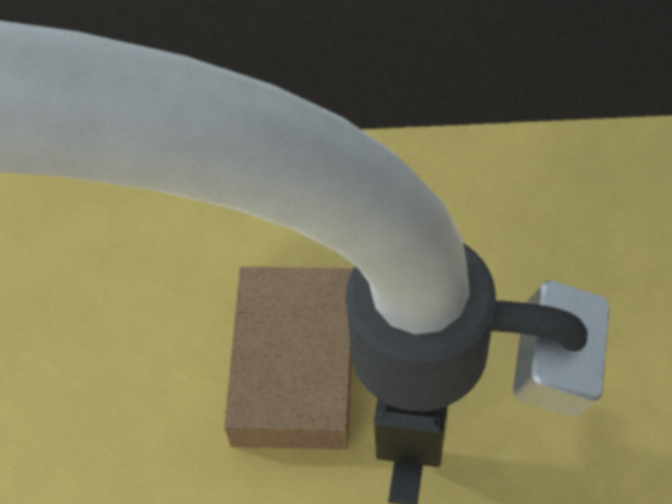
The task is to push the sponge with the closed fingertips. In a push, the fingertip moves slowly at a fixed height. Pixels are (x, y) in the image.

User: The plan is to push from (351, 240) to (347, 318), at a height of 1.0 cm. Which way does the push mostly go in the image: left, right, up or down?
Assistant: down

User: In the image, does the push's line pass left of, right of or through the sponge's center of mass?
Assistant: Right of it

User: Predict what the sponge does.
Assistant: It slides, and turns clockwise by about 15° (seen from above).
